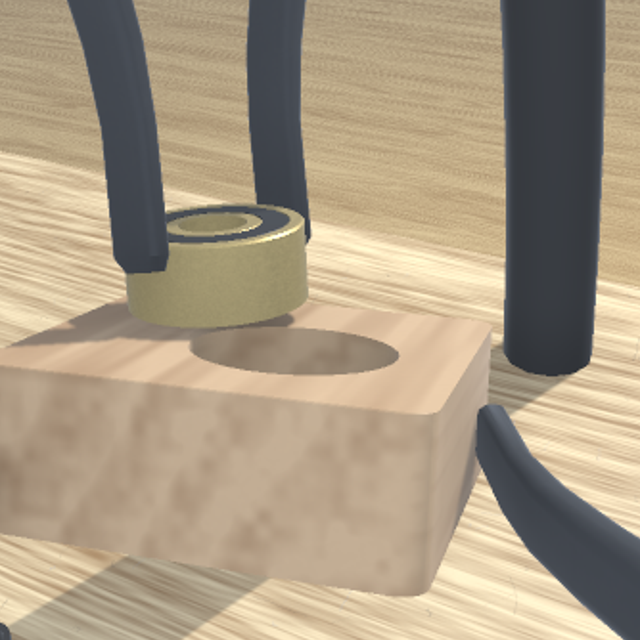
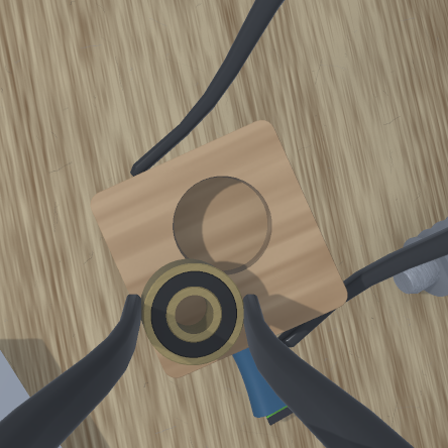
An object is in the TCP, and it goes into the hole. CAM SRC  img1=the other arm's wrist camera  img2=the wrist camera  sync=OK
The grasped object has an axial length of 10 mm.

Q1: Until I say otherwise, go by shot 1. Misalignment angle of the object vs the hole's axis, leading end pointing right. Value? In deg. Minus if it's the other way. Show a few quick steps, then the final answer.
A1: Leading end at (218, 299)
10 mm back along its center line: (212, 225)
If it were straight, that would be at (220, 224)
The difference has a component of 7.7 px left
At about 7.7 px/mm, that's 7.7 / 7.7 = 1.0 mm
Its back end leans asin(1.0 / 10) = 6° that way, so its leading end points right
Final answer: 6
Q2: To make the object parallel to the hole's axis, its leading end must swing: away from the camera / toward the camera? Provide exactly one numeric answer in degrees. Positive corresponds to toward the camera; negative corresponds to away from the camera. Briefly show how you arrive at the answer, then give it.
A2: If it were straight, the object would be seen about 79° from end-on
It's seen about 73° from end-on
Its back end leans 79 - 73 = 6° toward the camera, so its leading end points away from the camera
Final answer: 6
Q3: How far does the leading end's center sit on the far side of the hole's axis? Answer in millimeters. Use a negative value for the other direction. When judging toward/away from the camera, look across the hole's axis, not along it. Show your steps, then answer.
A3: Leading end at (218, 299), hole at (293, 349)
Gap along the axis ≈ 1.9 mm
Pushed straight in, it lands at (217, 313)
Its miss has a component of 33.0 px away from the camera
Scale that way ≈ 1.7 px/mm
Offset = 33.0 / 1.7 = 19.4 mm
Final answer: 19.4
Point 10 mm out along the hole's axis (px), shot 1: (297, 264)
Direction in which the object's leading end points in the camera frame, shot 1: [0.06, 0.97, 0.24]
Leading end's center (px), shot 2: (188, 307)
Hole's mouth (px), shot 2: (222, 225)
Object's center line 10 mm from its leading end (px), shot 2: (194, 314)
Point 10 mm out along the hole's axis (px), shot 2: (224, 227)
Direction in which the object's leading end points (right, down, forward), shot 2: [-0.12, -0.03, 0.99]
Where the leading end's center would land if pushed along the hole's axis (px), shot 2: (188, 305)
